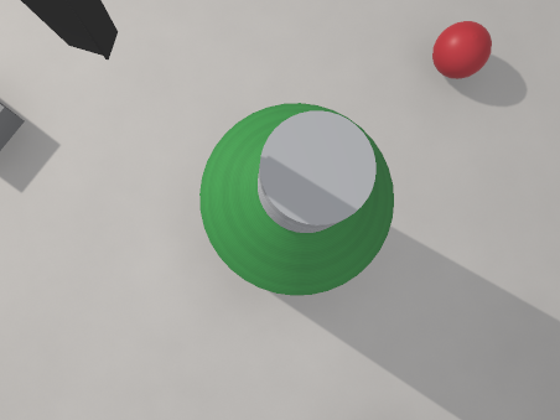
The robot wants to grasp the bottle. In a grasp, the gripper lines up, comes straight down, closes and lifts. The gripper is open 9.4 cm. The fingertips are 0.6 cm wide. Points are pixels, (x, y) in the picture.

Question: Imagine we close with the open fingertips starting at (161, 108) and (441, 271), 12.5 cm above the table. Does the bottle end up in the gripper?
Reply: Yes.
